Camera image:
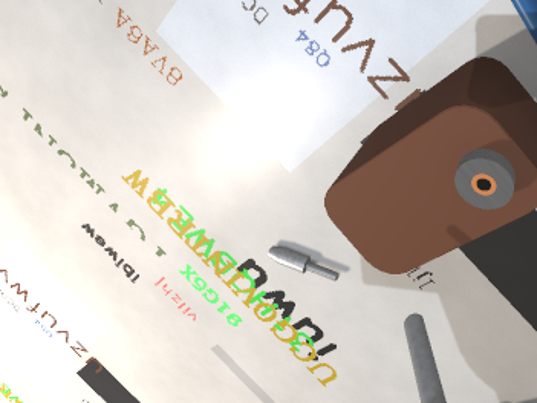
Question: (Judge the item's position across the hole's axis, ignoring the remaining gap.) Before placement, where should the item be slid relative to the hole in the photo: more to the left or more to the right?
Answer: It should be slid more to the right.
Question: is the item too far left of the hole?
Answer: yes
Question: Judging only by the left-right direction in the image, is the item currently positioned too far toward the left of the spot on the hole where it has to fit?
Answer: Yes
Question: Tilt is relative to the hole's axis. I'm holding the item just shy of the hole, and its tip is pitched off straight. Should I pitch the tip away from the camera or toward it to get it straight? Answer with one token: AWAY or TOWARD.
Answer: TOWARD
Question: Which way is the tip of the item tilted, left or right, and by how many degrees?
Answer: Left, 30 degrees
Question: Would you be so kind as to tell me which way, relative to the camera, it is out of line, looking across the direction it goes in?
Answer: Away from the camera
